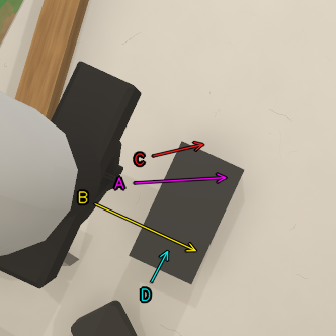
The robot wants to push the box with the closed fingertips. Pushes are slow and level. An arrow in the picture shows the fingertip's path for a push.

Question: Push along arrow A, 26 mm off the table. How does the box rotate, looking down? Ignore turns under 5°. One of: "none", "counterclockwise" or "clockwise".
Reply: clockwise
